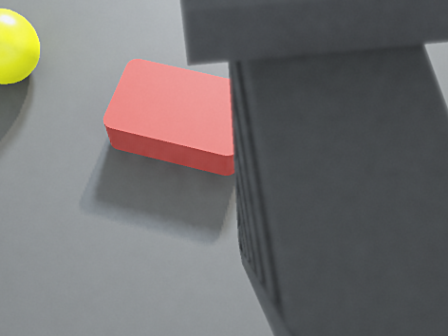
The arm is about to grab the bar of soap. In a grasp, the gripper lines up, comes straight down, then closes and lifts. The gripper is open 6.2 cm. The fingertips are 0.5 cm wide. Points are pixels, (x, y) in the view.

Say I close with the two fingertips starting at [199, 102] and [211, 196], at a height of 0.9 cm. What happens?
A finger hits the bar of soap on the way in.
